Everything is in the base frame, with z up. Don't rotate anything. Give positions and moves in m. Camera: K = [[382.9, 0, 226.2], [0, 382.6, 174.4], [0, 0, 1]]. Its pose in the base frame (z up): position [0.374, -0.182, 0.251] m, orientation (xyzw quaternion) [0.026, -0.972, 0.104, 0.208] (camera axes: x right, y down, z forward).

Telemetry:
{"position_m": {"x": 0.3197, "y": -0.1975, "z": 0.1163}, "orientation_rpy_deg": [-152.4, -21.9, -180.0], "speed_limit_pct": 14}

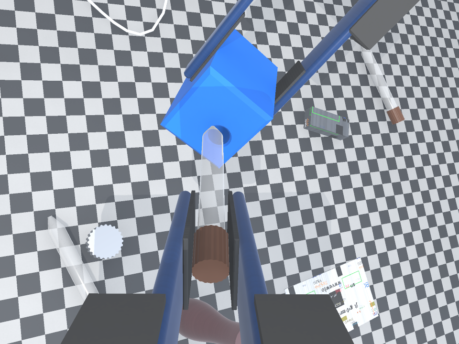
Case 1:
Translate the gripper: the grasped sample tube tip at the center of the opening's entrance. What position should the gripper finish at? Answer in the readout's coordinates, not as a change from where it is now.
{"x": 0.3155, "y": -0.1942, "z": 0.1139}
